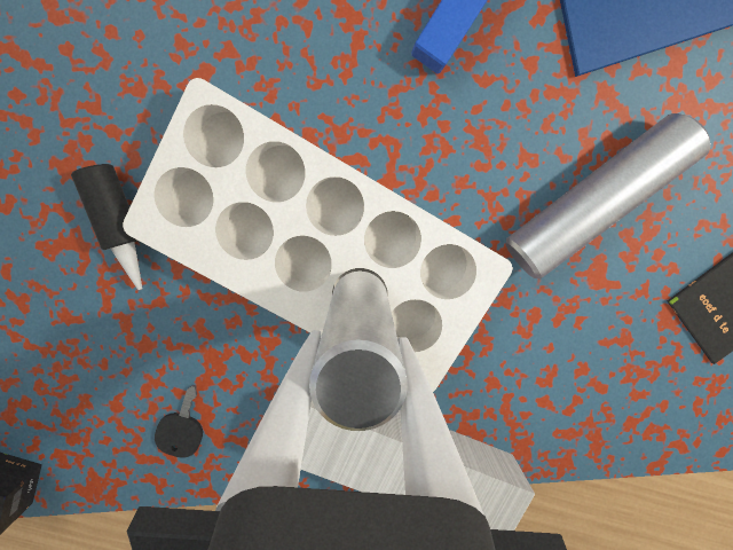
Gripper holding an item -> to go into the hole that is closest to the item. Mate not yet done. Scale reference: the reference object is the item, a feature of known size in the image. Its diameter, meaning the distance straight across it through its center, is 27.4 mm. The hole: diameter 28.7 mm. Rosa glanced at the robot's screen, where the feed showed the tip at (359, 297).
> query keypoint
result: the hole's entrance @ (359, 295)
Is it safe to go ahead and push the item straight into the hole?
Yes. It's lined up and straight, so slide it straight in.
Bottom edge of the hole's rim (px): (360, 322)
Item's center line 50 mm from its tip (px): (359, 328)
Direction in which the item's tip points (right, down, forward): [-0.01, -0.20, 0.98]
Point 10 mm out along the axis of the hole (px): (359, 300)
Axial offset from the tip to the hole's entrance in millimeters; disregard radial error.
Unclear when looking along the axis: about 0 to 22 mm. A side view would help.
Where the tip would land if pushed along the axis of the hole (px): (359, 295)
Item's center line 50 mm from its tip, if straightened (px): (359, 328)
